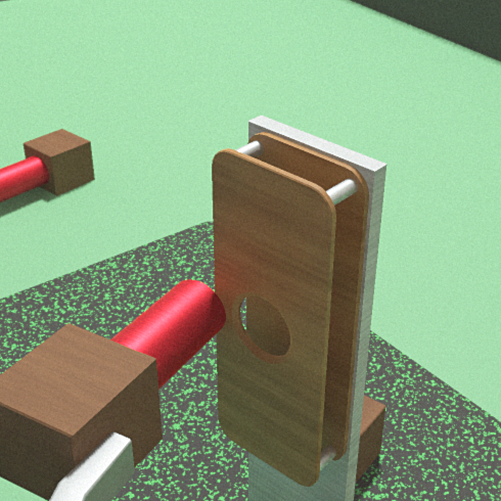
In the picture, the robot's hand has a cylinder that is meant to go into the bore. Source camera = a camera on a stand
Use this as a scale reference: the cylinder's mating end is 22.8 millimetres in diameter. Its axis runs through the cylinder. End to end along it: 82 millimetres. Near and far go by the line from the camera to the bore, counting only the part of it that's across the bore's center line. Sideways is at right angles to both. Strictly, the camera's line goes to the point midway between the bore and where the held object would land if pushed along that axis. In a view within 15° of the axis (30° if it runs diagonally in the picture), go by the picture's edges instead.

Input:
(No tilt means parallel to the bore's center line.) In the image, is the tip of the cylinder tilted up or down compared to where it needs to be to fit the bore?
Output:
up

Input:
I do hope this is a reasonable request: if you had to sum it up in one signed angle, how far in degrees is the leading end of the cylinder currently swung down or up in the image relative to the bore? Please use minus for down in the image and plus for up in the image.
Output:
+8°

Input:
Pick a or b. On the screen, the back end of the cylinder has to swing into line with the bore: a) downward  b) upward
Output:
b

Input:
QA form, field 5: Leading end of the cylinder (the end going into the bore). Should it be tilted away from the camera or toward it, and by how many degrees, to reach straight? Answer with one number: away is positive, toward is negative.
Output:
-7°

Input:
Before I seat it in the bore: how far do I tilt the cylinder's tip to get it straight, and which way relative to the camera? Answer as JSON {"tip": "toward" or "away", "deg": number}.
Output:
{"tip": "toward", "deg": 7}

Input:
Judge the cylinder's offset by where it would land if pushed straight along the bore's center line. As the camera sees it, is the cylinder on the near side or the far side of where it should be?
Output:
the far side

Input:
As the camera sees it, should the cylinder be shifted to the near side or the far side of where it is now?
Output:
the near side

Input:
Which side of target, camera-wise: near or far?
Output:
Far.

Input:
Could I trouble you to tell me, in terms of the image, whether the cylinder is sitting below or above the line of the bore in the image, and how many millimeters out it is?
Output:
Above, 19 mm

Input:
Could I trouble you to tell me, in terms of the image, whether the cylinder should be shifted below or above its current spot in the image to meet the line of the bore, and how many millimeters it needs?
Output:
Below, 19 mm

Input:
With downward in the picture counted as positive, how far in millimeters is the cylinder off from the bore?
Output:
-19 mm
